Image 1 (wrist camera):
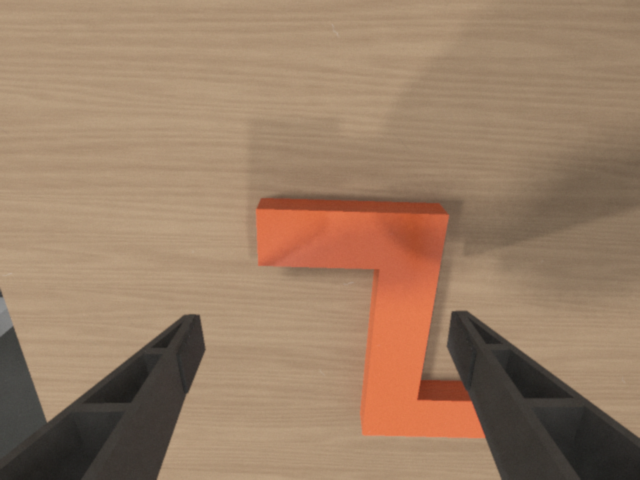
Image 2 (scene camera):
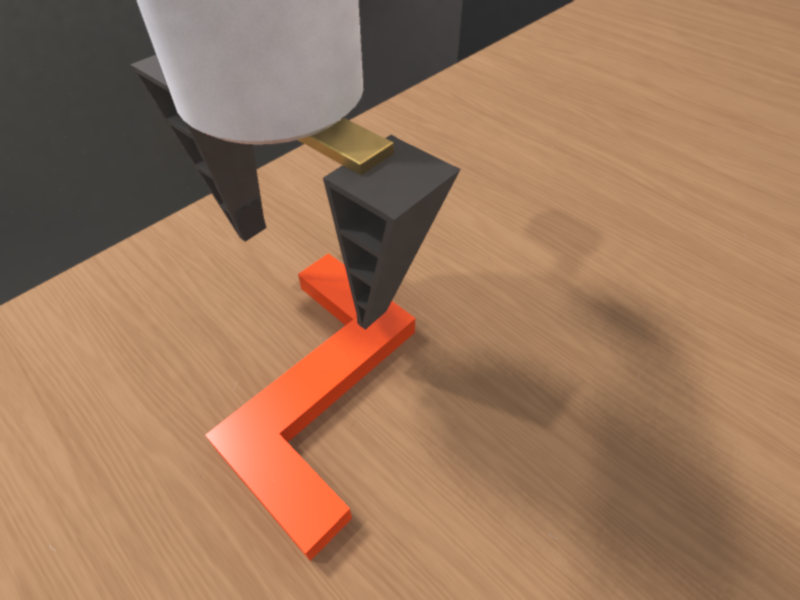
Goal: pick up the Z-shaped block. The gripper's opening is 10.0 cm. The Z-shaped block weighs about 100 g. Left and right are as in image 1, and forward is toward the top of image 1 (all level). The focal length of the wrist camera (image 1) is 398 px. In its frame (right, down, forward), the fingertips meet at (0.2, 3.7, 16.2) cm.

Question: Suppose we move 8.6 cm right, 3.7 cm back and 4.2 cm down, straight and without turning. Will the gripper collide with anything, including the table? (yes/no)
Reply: yes
